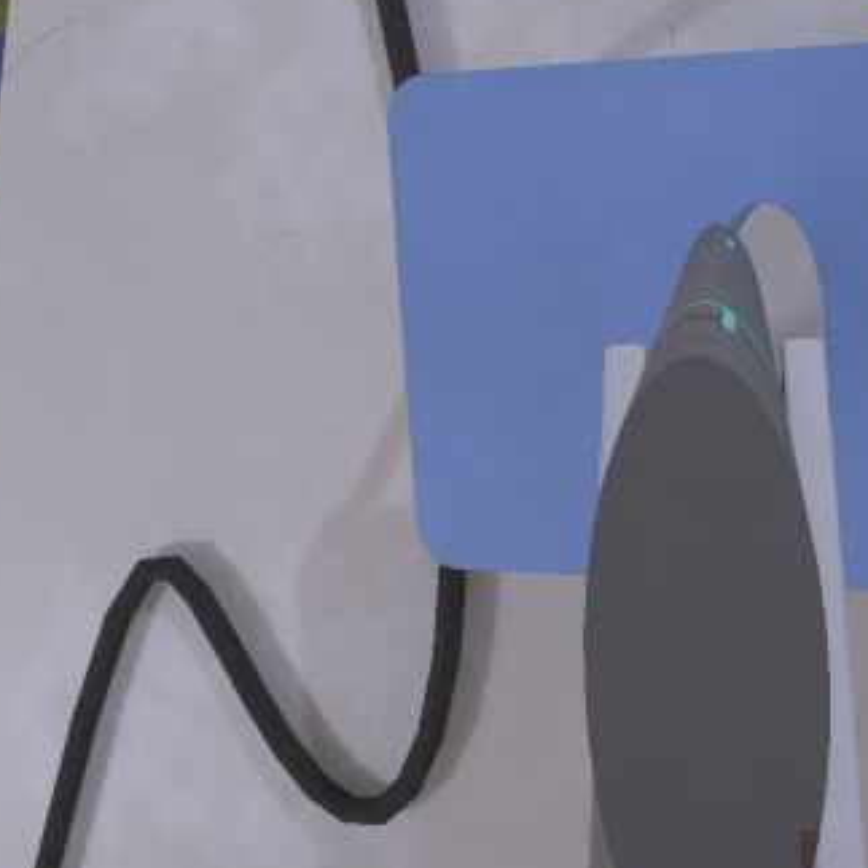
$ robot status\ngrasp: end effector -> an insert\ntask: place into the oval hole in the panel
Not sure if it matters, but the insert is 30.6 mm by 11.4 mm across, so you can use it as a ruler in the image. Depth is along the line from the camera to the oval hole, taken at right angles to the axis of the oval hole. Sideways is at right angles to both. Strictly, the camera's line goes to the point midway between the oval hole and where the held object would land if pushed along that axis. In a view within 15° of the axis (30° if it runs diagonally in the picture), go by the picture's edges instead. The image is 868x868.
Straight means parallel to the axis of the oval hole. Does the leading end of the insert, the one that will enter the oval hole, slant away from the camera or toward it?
away
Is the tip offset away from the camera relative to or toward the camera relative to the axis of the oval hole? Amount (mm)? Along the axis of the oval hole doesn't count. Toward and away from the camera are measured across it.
away, 1.9 mm
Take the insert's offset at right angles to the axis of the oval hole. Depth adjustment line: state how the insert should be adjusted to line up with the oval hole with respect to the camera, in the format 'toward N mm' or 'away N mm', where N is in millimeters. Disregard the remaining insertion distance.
toward 1.9 mm
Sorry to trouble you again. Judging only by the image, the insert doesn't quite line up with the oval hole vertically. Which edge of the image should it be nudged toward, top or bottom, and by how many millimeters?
Bottom, 1.5 mm
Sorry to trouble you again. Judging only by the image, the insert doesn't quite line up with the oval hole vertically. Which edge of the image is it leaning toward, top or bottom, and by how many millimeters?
Top, 1.5 mm
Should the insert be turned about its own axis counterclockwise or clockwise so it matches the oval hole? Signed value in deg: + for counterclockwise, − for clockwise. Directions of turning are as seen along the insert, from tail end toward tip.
1
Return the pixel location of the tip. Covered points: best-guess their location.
[721, 344]
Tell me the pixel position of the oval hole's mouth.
[769, 330]
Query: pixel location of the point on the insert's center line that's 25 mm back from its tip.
[720, 376]
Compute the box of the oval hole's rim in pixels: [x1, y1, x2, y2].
[716, 205, 823, 452]
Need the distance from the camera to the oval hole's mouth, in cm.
19.6 cm
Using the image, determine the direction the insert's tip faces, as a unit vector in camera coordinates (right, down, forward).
[0.02, -0.06, 1.00]
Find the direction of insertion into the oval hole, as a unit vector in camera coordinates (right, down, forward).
[0.31, -0.09, 0.95]
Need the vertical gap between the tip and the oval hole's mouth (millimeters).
13.8 mm
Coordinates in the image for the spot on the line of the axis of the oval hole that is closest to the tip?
[740, 347]
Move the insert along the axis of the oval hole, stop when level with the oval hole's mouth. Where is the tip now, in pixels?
[752, 327]
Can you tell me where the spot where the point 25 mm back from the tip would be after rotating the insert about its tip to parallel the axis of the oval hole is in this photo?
[653, 383]
